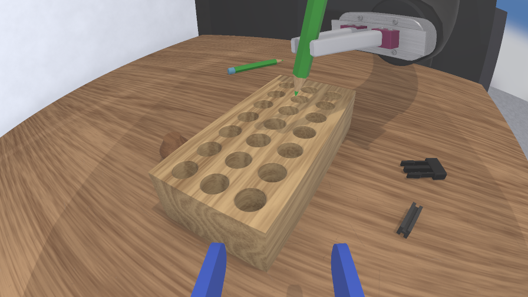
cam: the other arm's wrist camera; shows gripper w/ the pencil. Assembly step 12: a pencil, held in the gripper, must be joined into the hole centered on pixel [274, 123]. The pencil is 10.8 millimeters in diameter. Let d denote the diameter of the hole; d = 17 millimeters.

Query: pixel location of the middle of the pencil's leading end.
(295, 95)
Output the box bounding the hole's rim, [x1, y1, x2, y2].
[263, 117, 286, 129]
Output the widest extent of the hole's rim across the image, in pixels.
22
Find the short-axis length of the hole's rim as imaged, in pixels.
12
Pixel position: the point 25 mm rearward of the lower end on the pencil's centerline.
(303, 63)
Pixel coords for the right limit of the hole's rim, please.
(286, 123)
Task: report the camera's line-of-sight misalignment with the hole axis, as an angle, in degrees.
59
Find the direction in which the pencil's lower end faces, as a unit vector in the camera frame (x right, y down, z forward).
[-0.12, 0.69, 0.72]
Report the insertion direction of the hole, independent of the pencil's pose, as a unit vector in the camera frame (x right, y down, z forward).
[0.03, 0.80, 0.60]
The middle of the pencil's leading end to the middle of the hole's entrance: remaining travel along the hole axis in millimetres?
26.6 mm
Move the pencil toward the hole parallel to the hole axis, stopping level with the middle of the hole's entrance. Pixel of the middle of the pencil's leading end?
(294, 128)
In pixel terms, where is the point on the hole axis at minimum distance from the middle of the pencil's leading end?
(274, 91)
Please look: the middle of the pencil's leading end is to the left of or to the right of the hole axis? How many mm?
14.5 mm right
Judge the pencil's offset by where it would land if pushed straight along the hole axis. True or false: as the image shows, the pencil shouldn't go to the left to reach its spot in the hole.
False
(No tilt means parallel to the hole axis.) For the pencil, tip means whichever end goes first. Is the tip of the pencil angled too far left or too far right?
Too far left
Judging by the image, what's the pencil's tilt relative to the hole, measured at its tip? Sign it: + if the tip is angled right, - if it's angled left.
-9°
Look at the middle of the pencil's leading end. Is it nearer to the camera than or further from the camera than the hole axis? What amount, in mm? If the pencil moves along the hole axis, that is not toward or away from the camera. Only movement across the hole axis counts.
6.7 mm nearer
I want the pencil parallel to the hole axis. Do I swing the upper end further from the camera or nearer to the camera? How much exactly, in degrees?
9° further
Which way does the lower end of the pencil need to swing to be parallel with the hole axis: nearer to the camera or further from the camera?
nearer
